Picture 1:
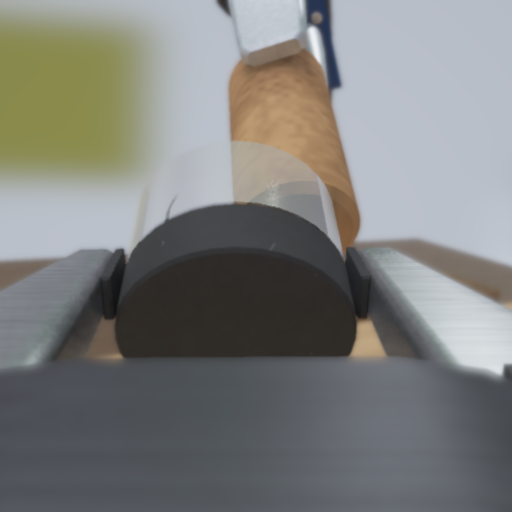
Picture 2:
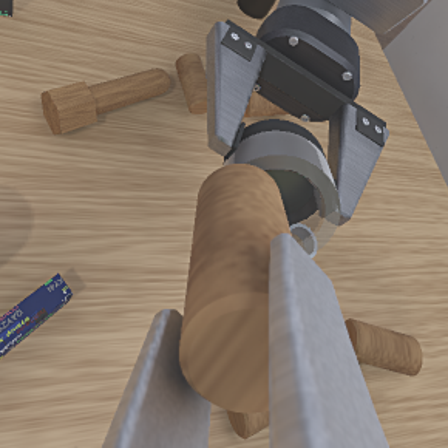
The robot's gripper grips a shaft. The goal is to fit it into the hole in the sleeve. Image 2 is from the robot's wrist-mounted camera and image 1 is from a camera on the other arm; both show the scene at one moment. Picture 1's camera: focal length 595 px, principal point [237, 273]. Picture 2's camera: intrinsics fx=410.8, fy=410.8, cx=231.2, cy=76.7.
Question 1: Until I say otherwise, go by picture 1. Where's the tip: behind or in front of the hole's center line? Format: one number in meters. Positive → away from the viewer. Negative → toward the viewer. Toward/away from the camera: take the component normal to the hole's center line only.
+0.005
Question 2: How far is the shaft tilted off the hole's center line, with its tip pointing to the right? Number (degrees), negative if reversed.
+1
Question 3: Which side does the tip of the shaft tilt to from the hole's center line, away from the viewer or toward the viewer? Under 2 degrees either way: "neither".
away
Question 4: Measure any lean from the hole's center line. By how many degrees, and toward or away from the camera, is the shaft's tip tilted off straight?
6 degrees, away from the camera.
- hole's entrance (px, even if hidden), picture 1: [235, 228]
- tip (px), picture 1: [298, 235]
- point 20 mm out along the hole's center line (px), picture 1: [235, 179]
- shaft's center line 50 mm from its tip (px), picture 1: [280, 114]
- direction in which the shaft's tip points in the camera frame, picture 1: [0.04, 0.75, -0.66]
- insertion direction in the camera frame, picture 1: [0.01, 0.68, -0.74]
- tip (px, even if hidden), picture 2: [238, 199]
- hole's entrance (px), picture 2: [278, 210]
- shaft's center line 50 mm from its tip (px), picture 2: [246, 304]
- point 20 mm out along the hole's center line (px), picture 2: [281, 248]
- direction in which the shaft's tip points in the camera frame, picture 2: [-0.02, -0.21, 0.98]
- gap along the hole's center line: 0.001 m
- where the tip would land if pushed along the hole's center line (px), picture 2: [238, 197]
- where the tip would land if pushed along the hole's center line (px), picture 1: [299, 240]
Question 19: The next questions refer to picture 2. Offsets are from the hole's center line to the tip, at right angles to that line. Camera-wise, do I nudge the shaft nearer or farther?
farther
